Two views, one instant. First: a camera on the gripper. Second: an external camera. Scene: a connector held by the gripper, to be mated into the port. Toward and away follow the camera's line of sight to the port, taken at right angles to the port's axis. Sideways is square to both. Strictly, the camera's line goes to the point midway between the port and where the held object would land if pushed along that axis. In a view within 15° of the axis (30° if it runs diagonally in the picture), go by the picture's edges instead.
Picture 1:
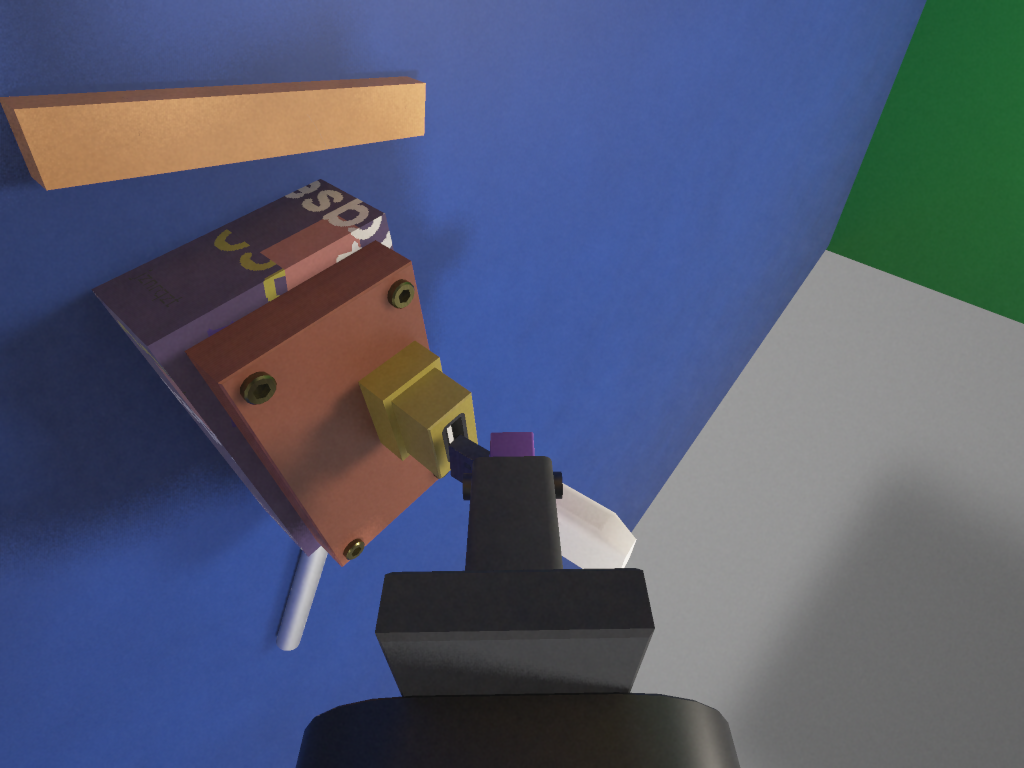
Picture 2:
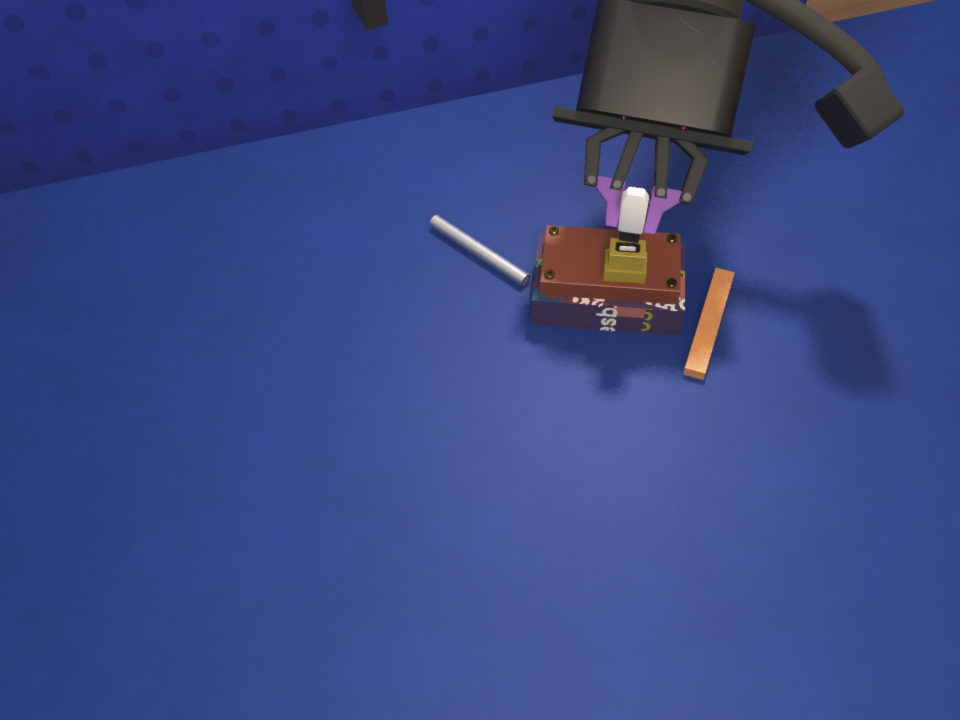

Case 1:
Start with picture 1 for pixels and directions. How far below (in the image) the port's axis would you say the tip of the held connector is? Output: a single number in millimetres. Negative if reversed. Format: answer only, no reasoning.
+3.4

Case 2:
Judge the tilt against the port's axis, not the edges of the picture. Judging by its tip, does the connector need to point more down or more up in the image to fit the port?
up

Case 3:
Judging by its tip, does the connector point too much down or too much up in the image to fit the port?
down

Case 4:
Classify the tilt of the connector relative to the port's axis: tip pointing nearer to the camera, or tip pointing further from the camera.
nearer

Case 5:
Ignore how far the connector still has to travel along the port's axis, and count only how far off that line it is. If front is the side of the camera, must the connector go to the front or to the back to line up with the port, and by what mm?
To the back, 1.7 mm.

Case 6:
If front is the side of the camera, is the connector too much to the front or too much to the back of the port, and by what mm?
Too much to the front, 1.7 mm.
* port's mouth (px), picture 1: (456, 438)
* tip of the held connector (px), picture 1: (454, 455)
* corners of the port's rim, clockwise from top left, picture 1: (445, 429), (461, 415), (465, 445), (451, 459)
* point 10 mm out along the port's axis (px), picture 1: (485, 460)
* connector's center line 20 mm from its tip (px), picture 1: (524, 496)
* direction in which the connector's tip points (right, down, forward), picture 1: [-0.82, -0.42, 0.38]
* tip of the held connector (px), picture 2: (629, 238)
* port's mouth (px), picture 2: (627, 247)
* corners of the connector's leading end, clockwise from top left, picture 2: (619, 234), (639, 237), (638, 243), (618, 240)
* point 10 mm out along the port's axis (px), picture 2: (629, 236)
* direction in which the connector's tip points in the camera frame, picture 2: [0.05, 0.47, 0.88]
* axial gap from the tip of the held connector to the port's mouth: 3.5 mm
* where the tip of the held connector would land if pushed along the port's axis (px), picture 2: (628, 242)
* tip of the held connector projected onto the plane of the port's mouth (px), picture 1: (444, 447)
